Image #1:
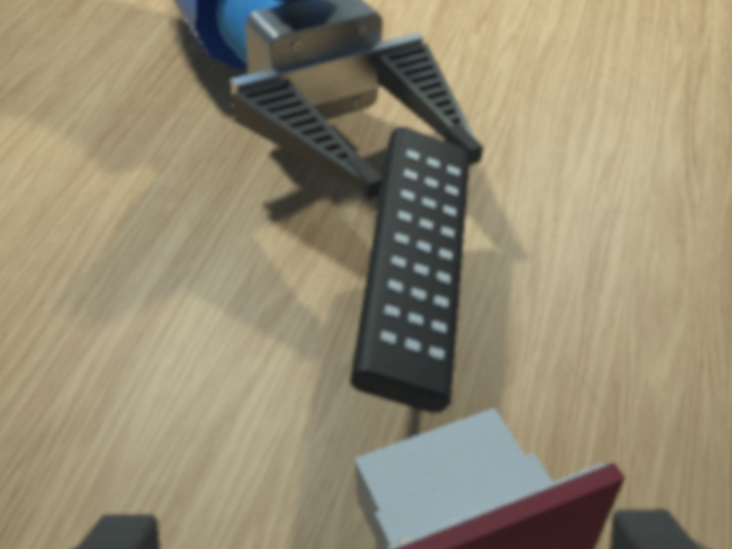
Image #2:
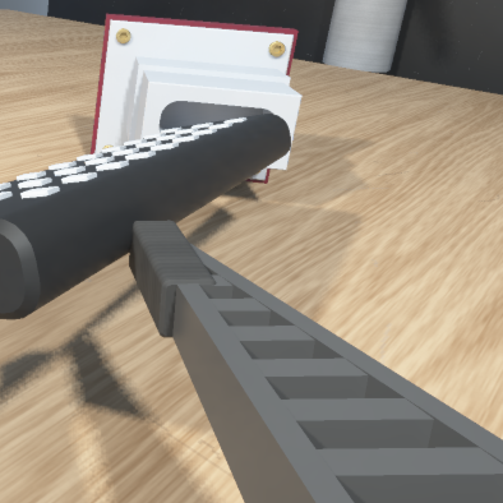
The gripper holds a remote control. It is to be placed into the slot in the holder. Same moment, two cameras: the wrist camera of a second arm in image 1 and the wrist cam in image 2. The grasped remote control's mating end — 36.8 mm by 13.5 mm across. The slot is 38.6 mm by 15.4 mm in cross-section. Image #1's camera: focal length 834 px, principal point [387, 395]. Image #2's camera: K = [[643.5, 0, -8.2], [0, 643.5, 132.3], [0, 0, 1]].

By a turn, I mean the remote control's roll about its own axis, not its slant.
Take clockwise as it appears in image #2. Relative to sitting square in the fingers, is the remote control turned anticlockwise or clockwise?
Anticlockwise
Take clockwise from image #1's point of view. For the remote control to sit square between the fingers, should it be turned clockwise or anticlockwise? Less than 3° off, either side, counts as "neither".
Anticlockwise
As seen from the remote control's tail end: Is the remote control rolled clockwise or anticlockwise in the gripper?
Anticlockwise
